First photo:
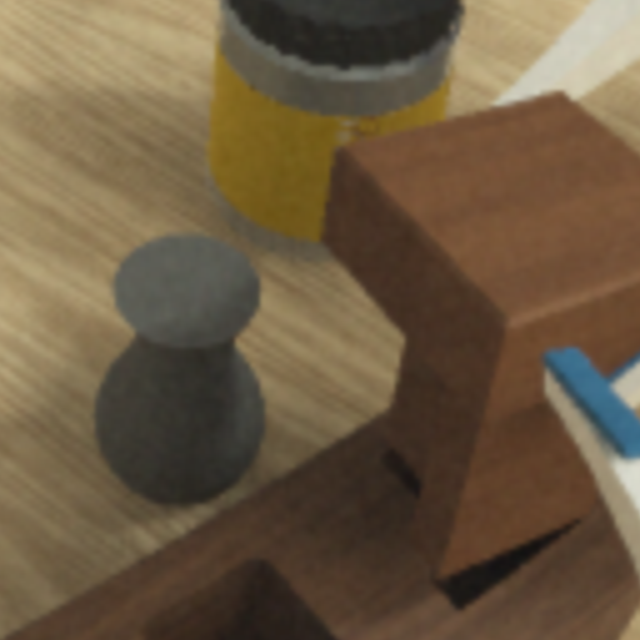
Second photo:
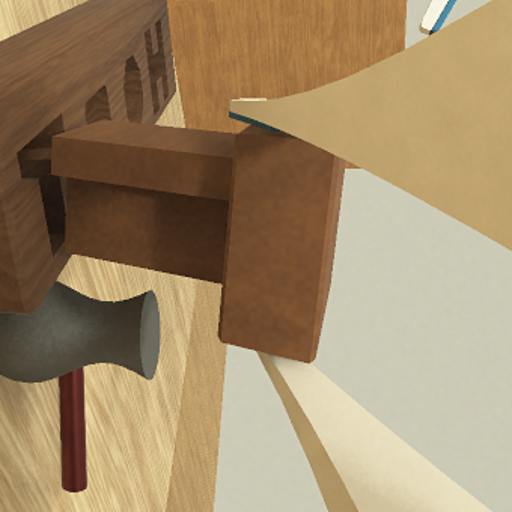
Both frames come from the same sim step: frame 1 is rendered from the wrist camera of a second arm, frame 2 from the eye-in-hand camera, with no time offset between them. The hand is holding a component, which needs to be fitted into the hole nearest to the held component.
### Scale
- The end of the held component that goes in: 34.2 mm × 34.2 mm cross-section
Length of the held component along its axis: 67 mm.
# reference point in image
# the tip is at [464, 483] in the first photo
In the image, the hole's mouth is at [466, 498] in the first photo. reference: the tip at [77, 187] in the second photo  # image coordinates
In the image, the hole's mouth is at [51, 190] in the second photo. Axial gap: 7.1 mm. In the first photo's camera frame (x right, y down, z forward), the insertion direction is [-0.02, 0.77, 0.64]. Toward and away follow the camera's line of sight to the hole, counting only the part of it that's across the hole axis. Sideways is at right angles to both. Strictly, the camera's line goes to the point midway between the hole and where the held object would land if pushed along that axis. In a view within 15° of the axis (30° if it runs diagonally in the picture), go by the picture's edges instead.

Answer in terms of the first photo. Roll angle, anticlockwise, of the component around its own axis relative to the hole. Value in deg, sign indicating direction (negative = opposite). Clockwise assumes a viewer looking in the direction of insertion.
-10

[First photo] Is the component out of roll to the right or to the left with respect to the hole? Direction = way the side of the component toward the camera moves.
Left

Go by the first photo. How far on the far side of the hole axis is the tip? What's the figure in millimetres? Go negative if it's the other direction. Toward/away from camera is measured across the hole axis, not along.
-1.7

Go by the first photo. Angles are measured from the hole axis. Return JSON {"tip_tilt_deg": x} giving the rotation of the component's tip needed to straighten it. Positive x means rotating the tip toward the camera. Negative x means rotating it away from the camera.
{"tip_tilt_deg": -10}

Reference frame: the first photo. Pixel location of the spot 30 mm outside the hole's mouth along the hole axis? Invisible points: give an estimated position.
[497, 407]

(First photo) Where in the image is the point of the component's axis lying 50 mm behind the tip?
[518, 276]

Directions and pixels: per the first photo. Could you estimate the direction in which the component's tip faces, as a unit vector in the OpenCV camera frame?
[-0.05, 0.87, 0.50]

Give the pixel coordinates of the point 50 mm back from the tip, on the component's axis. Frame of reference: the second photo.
[260, 215]

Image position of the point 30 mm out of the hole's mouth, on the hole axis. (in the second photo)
[156, 187]

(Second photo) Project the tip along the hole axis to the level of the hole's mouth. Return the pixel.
[54, 187]

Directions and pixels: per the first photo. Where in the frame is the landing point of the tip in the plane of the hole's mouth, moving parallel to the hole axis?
[457, 503]

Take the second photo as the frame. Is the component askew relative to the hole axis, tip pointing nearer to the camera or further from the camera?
Further
